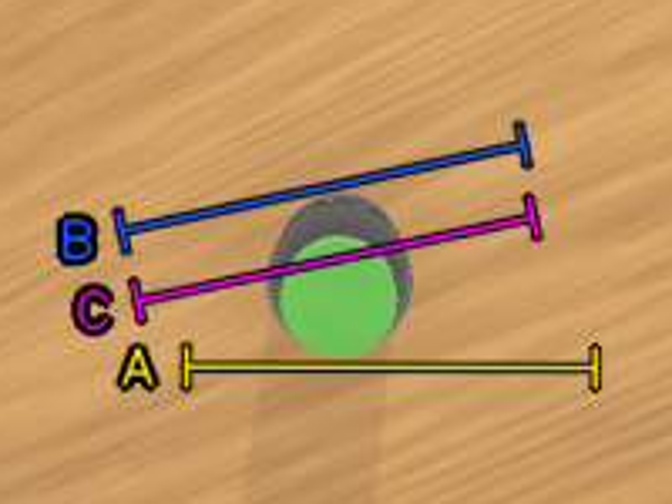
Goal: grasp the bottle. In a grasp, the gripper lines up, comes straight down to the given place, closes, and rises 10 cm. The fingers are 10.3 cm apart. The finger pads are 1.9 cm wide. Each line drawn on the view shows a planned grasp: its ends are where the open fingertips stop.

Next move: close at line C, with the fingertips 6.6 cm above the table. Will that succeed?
Yes.
